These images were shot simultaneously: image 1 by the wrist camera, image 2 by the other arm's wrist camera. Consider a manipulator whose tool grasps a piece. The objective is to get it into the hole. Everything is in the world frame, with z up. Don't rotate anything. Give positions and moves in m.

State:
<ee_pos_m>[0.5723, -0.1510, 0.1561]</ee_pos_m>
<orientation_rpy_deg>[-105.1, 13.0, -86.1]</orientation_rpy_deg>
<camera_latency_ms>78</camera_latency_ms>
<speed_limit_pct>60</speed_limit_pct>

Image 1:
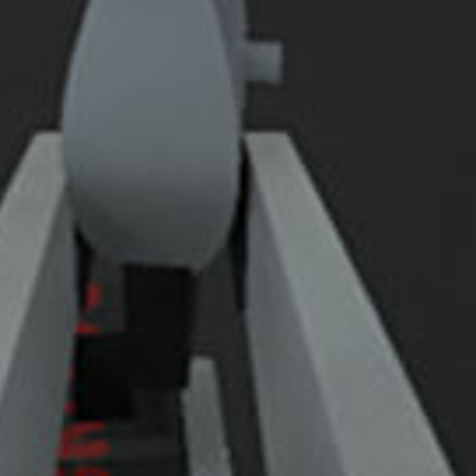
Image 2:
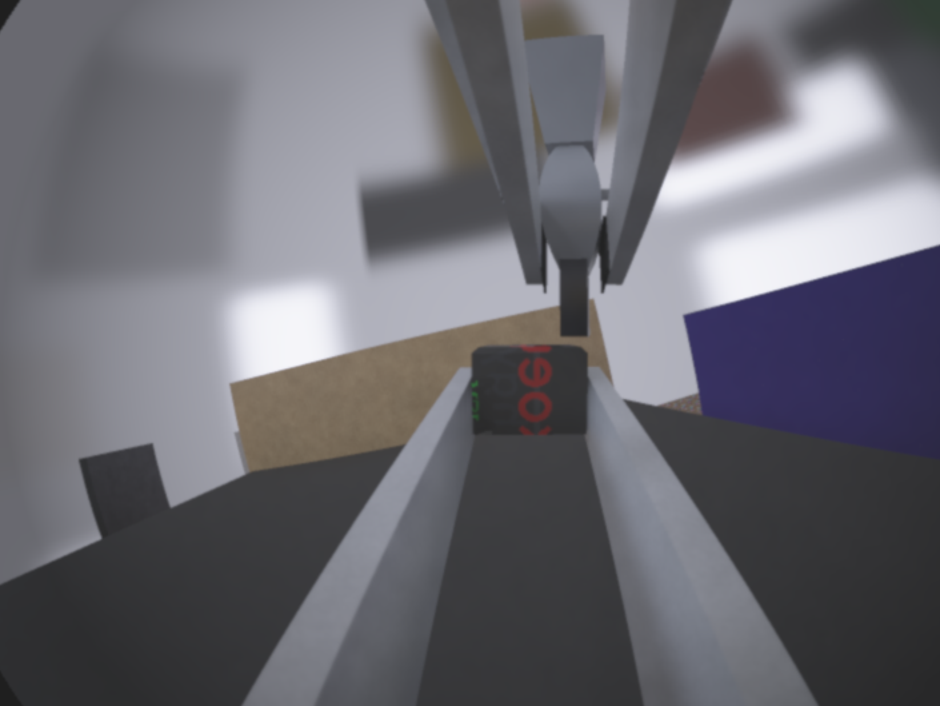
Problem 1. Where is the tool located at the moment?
[0.5723, -0.1510, 0.1561]
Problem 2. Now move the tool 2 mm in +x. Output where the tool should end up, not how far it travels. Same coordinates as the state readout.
[0.5743, -0.1510, 0.1561]
